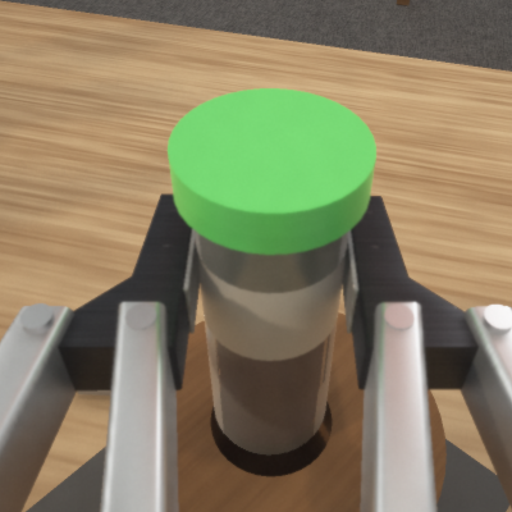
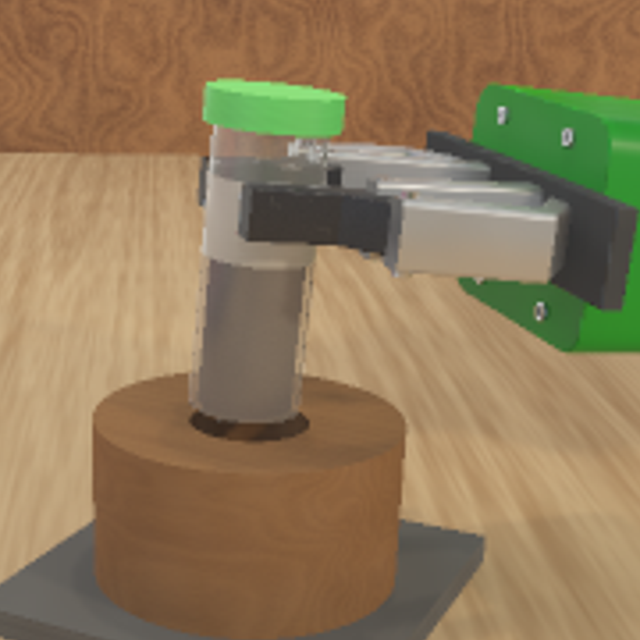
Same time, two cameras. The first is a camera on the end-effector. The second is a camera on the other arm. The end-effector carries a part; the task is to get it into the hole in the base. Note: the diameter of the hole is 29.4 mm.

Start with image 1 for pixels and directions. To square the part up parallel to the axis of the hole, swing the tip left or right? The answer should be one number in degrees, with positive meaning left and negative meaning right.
1
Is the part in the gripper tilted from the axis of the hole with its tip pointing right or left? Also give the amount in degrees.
Right, 1°
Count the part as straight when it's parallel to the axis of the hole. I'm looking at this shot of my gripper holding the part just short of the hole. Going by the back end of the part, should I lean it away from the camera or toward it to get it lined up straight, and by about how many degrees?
Away from the camera, 3°
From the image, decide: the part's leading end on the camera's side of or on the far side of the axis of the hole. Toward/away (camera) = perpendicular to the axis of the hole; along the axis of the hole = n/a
Far side
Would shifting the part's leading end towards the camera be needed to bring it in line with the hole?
Yes
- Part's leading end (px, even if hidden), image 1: (270, 403)
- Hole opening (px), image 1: (271, 418)
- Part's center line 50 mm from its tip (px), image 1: (271, 261)
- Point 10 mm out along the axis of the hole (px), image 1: (272, 394)
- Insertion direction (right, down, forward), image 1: [-0.05, 0.77, 0.64]
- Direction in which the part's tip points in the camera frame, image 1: [-0.03, 0.73, 0.68]
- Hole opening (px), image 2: (249, 421)
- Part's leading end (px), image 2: (243, 407)
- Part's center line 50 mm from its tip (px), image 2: (263, 204)
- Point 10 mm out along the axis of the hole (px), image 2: (250, 381)
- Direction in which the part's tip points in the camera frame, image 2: [-0.12, 0.93, 0.35]
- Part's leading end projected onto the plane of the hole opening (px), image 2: (243, 422)
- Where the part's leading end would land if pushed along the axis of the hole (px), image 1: (269, 411)
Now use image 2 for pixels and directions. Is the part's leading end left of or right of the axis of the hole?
Left
